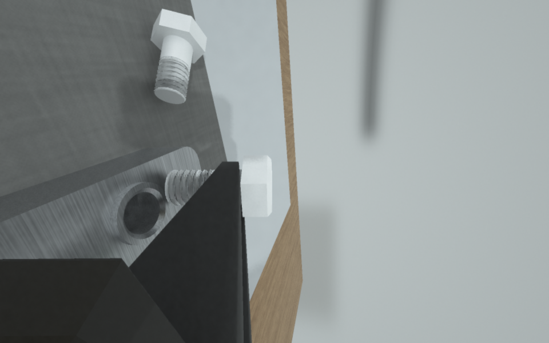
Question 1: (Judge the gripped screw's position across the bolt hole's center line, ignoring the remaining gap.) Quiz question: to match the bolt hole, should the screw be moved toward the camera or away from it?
Toward it

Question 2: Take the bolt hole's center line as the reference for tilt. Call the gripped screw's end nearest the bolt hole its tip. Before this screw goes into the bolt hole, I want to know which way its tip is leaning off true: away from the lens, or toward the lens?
Toward the lens

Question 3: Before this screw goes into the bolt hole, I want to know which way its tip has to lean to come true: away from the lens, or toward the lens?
Away from the lens

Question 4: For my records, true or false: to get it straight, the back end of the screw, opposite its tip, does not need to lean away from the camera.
True

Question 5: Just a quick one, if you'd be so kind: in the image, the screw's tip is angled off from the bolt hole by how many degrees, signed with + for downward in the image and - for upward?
+2.8°

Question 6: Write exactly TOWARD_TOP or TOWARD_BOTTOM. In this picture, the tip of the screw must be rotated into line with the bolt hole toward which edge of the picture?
TOWARD_TOP

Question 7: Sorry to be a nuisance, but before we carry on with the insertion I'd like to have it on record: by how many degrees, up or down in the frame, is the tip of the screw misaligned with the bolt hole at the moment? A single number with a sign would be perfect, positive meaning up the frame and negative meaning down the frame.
-2.8°

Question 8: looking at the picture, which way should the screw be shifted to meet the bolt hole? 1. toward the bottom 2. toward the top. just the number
1
